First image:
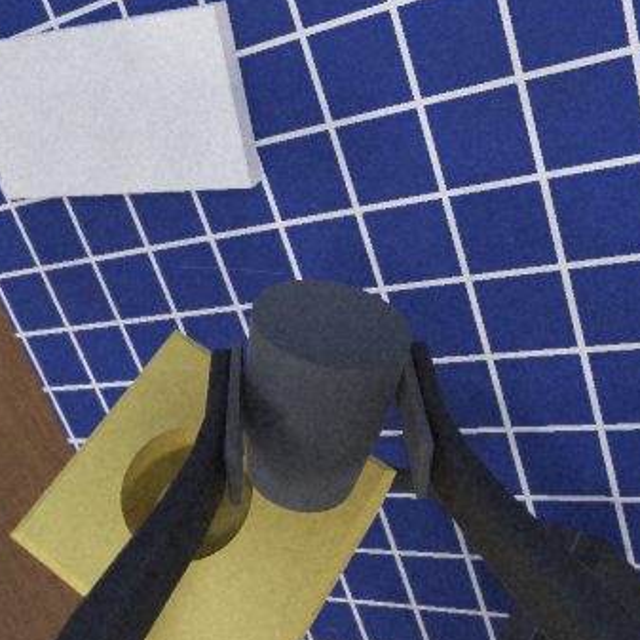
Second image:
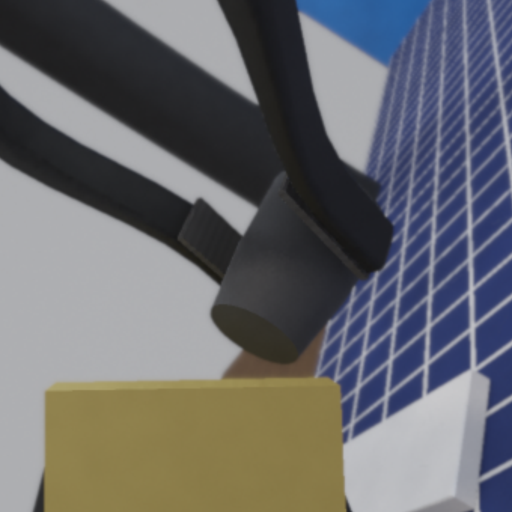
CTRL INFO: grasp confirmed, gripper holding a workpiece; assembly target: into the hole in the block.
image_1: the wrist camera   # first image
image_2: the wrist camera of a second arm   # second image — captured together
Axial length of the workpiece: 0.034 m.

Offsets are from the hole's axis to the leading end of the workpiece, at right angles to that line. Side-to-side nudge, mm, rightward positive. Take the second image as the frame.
-16 mm
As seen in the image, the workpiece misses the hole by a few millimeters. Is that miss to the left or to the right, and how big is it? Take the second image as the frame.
To the right, 16 mm
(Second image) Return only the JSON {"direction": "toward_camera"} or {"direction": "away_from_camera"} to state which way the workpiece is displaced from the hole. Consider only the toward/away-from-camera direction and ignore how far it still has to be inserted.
{"direction": "toward_camera"}
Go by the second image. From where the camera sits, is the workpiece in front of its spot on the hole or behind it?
in front
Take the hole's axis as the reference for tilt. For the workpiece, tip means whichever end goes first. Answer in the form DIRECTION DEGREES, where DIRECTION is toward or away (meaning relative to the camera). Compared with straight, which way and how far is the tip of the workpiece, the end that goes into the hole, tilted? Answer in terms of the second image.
toward 14.4
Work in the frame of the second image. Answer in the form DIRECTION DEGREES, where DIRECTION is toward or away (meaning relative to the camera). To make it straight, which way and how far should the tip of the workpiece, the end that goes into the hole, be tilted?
away 14.4
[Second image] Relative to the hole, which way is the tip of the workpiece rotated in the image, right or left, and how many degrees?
Left, 31.3 degrees
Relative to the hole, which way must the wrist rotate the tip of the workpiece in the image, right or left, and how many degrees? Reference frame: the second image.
Right, 31.3 degrees
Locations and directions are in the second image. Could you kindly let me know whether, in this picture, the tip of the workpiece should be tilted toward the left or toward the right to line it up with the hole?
The tip should be tilted toward the right.
